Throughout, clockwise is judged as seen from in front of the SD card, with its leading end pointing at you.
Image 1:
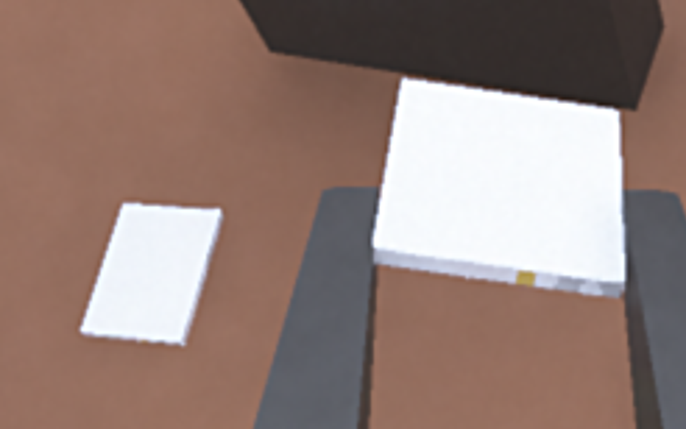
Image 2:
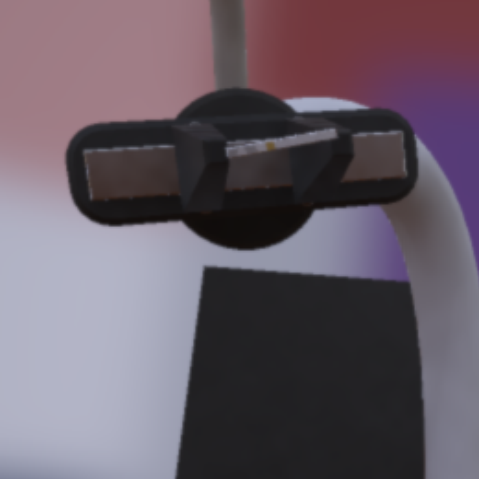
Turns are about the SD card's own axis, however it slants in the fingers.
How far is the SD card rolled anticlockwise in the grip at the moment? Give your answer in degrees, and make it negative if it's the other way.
7

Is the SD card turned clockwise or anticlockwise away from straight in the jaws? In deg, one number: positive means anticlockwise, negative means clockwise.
7

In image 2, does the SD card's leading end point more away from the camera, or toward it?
toward
